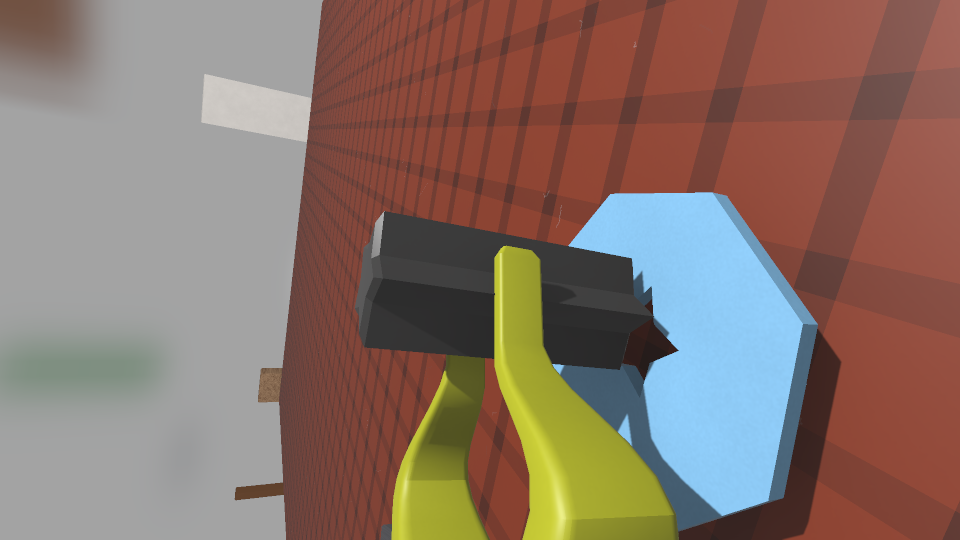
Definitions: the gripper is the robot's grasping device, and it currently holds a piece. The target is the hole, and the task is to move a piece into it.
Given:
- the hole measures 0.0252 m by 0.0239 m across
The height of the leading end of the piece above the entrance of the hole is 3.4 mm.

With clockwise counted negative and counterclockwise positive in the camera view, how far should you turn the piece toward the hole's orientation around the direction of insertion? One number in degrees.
-4°
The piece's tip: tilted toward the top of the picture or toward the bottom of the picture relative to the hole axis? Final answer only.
down
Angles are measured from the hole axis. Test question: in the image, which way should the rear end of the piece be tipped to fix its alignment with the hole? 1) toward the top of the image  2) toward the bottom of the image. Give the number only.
2
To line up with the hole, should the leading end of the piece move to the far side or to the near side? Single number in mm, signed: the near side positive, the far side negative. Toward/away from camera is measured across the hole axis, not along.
0.8
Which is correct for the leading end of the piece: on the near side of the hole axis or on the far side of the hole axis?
far side
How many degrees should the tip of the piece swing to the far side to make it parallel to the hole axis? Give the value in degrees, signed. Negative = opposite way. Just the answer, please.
4
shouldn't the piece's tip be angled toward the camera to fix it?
no
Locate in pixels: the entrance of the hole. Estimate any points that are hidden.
[632, 338]
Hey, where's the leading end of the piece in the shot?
[618, 313]
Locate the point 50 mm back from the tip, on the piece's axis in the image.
[405, 283]
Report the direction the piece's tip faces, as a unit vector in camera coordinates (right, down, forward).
[0.92, 0.15, 0.35]
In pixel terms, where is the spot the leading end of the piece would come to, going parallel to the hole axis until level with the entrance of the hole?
[630, 313]
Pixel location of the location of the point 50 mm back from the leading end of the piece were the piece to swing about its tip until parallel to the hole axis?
[409, 301]
